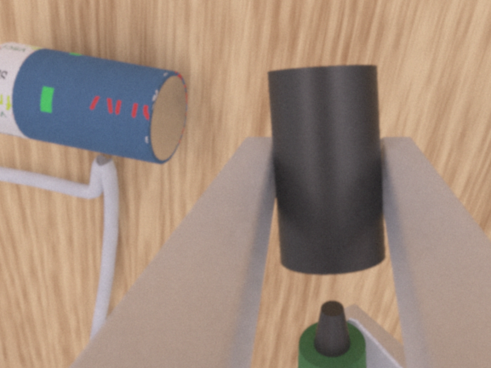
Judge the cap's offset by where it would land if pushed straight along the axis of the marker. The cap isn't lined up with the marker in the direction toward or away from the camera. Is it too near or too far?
Too near

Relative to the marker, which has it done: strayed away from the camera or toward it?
toward

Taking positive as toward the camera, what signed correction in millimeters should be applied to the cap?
-3.3 mm

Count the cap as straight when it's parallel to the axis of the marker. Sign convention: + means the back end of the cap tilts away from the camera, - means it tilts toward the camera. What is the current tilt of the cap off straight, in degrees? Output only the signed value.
+21.6

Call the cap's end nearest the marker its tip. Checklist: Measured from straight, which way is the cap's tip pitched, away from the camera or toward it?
The tip is pitched 21.6° toward the camera.

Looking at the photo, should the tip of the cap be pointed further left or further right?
It should be pointed further left.

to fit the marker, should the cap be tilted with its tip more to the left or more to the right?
left
